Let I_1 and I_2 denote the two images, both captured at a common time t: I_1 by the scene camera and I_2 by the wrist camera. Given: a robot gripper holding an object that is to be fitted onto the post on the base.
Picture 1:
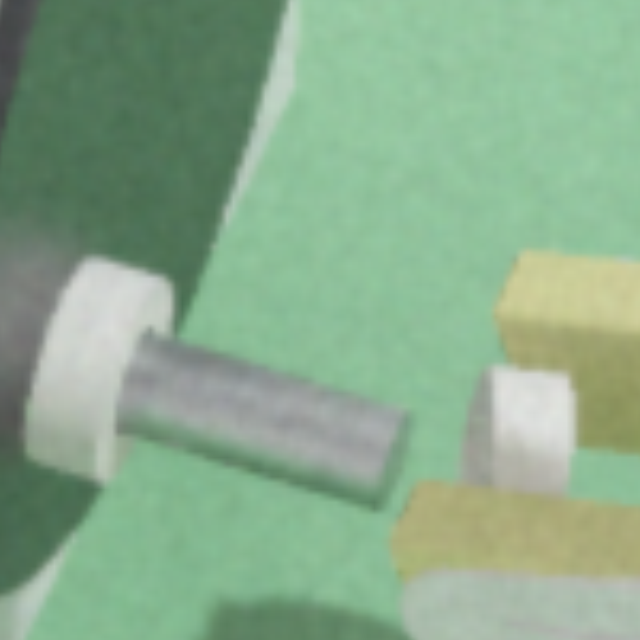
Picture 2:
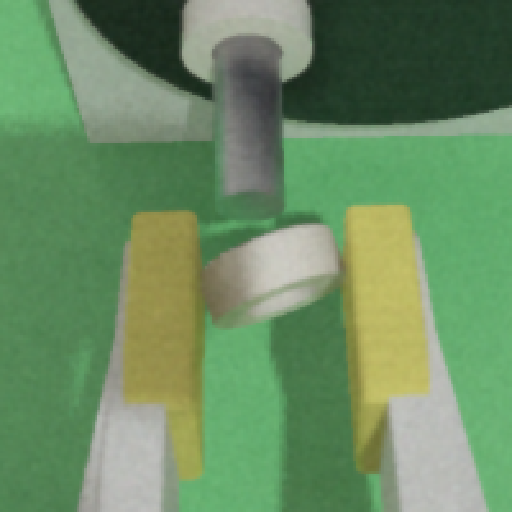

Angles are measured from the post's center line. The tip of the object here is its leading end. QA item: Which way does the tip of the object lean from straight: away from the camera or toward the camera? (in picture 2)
The tip leans 9° toward the camera.

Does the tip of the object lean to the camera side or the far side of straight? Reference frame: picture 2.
It leans to the camera side, by 9°.

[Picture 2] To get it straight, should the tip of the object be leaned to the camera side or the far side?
Lean it 9° to the far side.

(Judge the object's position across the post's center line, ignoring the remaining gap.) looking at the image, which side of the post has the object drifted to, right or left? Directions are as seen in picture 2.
right

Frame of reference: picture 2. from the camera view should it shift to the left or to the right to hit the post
to the left

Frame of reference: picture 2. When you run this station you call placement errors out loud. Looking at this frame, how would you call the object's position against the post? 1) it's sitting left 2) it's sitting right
2

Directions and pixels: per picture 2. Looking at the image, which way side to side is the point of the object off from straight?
Left

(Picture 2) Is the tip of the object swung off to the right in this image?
No.
